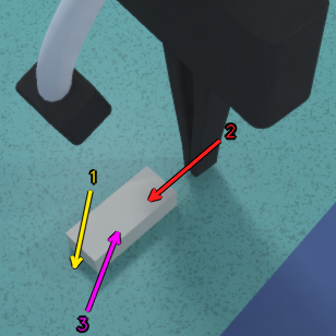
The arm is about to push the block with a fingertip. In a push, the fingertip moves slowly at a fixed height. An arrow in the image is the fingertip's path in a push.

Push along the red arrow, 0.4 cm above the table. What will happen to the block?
It slides along with almost no turn.
